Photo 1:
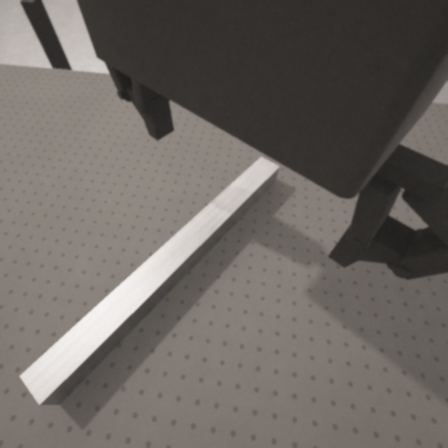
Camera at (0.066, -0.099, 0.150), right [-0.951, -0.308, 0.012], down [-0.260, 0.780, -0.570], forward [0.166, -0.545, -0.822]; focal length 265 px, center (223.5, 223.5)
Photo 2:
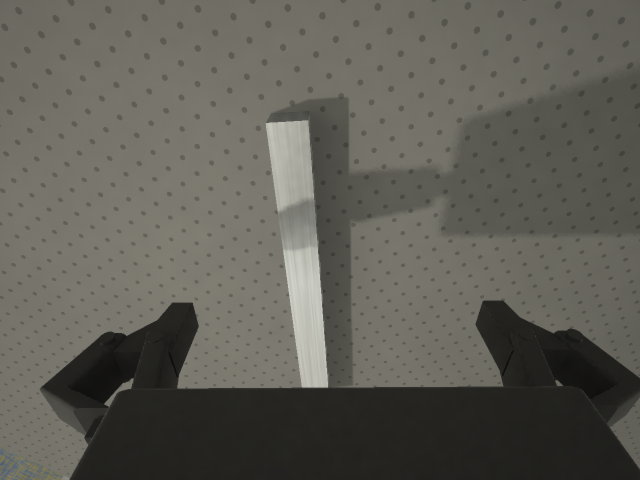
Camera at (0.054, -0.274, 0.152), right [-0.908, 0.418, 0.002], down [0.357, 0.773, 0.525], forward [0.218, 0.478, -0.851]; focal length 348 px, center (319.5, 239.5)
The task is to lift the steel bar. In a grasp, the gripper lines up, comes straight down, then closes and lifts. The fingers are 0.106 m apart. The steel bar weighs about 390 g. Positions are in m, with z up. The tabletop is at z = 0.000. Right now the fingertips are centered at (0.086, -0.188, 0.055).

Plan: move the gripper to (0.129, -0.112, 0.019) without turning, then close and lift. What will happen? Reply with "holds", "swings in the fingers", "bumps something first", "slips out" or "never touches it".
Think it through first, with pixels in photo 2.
Open fingertips: (228, 379) and (407, 378)
Their height above the table: 0.019 m
Way in: clear.
Between the pads: nothing. They close 0.003 m short of it.
Answer: never touches it
